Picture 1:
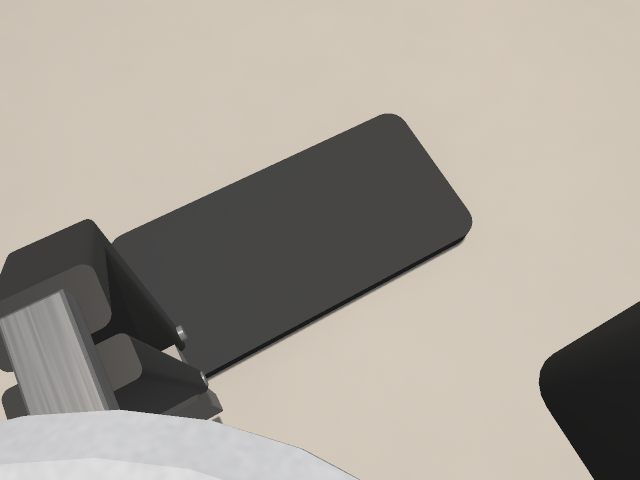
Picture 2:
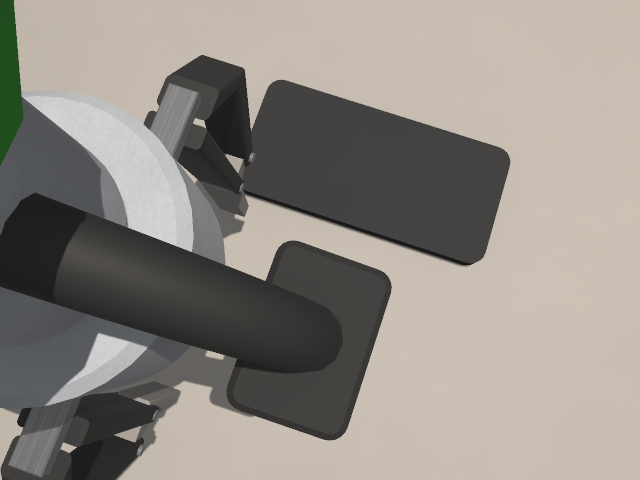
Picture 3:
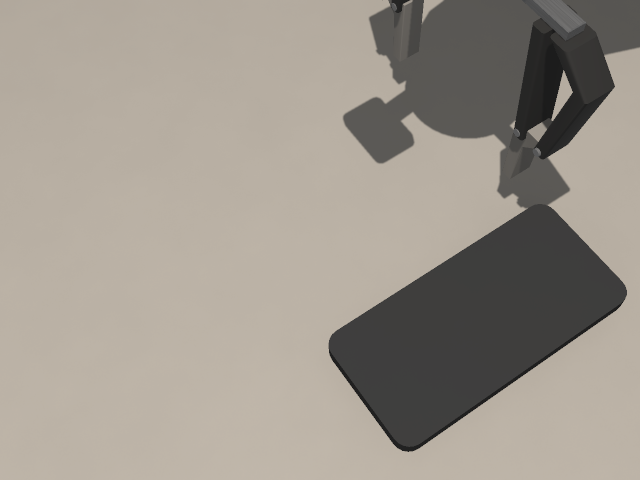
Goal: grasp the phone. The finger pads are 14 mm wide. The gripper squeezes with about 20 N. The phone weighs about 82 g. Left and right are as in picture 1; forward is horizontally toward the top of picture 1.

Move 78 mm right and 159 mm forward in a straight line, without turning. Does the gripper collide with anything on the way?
No
